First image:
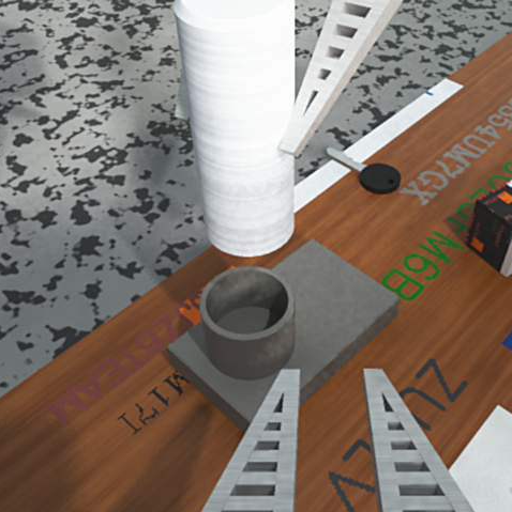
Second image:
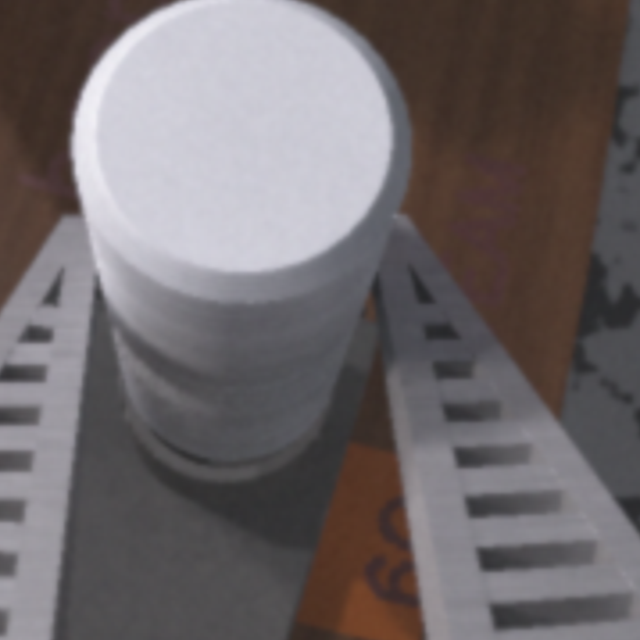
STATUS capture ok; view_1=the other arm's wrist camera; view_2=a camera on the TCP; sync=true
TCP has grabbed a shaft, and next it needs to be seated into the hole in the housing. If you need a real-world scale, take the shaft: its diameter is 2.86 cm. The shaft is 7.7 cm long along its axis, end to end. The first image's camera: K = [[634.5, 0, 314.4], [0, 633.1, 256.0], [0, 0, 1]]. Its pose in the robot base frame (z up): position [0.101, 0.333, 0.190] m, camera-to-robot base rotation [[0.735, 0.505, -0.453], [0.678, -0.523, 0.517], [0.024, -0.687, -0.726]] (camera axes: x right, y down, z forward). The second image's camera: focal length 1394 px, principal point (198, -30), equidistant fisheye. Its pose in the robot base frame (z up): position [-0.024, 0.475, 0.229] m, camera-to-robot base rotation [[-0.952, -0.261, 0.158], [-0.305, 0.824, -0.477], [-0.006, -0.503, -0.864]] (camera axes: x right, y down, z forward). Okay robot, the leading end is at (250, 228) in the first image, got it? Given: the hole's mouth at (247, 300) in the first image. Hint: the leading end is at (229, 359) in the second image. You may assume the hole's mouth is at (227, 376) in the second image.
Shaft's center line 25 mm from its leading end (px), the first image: (245, 168)
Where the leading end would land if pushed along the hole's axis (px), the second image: (226, 408)
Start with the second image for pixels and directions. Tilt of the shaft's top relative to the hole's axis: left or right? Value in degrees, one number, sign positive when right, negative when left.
0
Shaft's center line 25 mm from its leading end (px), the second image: (232, 307)
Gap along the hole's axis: 31.3 mm
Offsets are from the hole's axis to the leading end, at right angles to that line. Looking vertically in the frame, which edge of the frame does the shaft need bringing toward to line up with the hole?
The top edge
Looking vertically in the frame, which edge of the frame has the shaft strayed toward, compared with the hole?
The bottom edge
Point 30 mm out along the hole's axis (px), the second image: (230, 325)
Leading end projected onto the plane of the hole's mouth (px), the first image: (254, 291)
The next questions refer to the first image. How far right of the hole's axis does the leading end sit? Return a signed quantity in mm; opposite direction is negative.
+2.8
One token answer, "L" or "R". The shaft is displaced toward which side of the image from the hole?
R
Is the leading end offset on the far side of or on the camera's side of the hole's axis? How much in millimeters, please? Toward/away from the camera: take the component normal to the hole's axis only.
4.2 mm to the far side
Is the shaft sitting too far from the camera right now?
Yes
